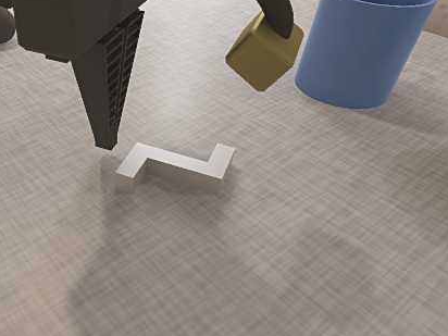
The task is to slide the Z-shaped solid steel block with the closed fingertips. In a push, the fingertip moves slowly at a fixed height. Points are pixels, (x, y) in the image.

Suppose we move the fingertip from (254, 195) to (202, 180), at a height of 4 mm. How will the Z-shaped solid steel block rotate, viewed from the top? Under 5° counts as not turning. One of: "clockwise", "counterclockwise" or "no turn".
no turn
